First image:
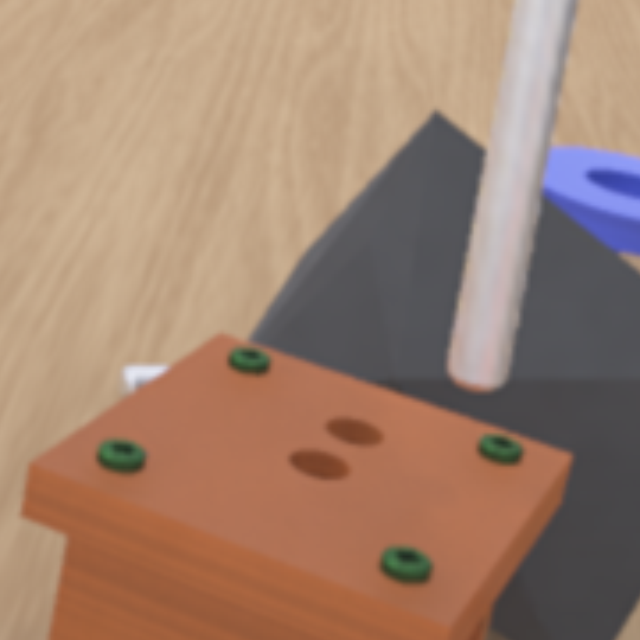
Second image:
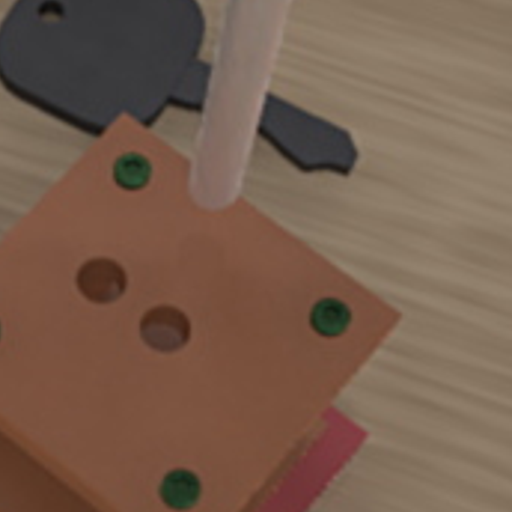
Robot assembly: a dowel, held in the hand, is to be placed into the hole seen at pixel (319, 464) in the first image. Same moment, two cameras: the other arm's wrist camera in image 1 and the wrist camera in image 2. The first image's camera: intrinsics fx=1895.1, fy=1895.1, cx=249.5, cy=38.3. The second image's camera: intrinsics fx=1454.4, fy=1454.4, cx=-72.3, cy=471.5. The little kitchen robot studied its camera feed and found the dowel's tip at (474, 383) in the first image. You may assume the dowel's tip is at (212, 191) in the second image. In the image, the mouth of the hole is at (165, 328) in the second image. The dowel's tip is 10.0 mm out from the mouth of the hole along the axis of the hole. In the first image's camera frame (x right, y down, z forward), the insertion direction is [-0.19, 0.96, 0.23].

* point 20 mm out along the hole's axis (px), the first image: (366, 246)
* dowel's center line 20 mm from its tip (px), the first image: (517, 155)
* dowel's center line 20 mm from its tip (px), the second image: (239, 80)
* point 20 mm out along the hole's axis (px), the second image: (193, 238)
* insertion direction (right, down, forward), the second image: [0.02, 0.32, 0.95]
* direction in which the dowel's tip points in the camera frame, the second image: [0.07, 0.30, 0.95]
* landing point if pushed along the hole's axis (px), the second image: (197, 237)
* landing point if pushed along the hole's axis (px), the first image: (450, 490)

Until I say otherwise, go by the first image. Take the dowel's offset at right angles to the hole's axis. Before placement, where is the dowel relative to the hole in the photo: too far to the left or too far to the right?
It's too far to the right.

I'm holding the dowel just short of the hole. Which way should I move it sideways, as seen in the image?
Left.

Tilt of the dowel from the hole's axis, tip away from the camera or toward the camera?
toward

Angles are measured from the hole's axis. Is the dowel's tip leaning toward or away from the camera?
It's leaning toward the camera.

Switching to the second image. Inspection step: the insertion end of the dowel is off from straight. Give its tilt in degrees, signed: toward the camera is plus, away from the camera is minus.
-1.9°

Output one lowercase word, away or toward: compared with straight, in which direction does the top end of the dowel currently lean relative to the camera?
toward
